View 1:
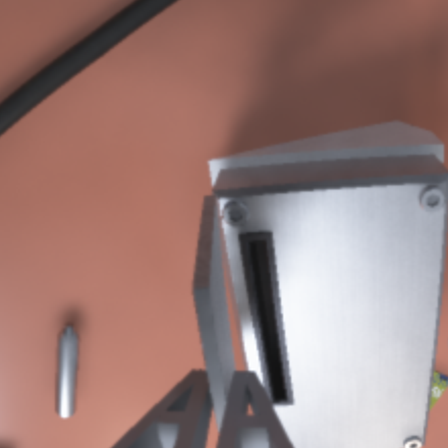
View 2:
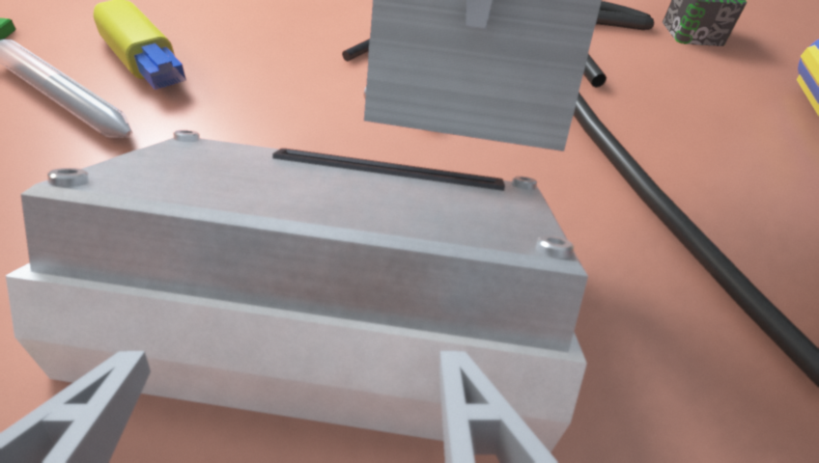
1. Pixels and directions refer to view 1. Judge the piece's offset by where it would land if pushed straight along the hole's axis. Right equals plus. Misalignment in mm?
-13.2 mm
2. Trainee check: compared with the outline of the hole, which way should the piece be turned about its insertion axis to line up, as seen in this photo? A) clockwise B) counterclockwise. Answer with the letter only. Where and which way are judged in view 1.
B
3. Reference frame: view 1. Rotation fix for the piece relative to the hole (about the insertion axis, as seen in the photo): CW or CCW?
CCW
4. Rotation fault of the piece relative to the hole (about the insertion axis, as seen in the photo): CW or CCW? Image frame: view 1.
CW
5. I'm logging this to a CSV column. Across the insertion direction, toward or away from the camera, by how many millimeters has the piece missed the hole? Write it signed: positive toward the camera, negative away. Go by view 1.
15.3
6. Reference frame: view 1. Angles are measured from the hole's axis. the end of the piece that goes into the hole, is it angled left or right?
left
